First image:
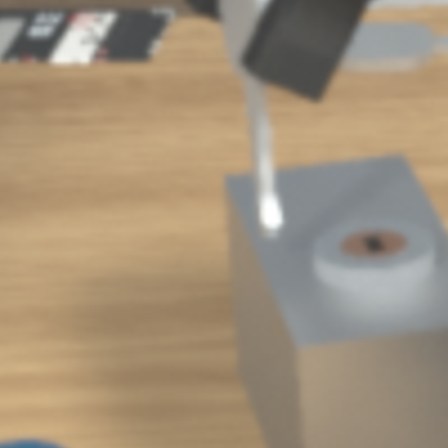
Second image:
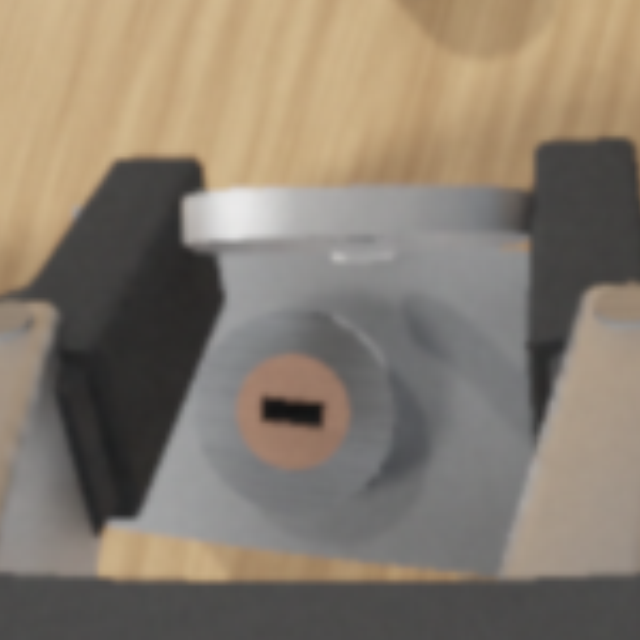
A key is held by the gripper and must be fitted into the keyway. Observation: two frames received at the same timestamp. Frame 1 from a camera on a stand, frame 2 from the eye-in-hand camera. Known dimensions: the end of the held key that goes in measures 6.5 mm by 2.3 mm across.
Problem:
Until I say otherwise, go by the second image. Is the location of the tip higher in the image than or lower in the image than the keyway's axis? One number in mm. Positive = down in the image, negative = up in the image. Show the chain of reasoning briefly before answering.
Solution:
Tip at [360, 250], keyway at [292, 412]
Gap along the axis ≈ 1.5 mm
Pushed straight in, it lands at [362, 251]
Its miss has a component of 162.2 px up in the image
Scale that way ≈ 9.26 px/mm
Offset = 162.2 / 9.26 = 17.5 mm
So: -17.5

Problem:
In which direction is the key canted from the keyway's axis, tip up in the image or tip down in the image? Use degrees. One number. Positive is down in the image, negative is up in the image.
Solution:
-1

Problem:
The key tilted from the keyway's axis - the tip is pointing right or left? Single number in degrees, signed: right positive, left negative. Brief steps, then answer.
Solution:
Tip at [360, 250]
50 mm back along its center line: [358, 216]
If it were straight, that would be at [246, 205]
The difference has a component of 110.3 px right
At about 13.55 px/mm, that's 110.3 / 13.55 = 8.1 mm
Its tail end leans asin(8.1 / 50) = 9° that way, so its tip points left
So: -9
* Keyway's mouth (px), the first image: [373, 244]
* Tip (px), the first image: [270, 236]
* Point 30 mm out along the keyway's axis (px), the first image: [365, 90]
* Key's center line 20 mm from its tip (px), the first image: [259, 129]
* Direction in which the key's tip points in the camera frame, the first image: [0.09, 0.94, 0.33]
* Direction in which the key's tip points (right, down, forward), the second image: [-0.16, 0.17, 0.97]
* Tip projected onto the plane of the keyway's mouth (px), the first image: [270, 243]

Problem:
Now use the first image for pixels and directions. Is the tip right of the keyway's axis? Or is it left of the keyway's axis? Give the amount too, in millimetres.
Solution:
18.8 mm left

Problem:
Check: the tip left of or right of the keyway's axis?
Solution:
Left
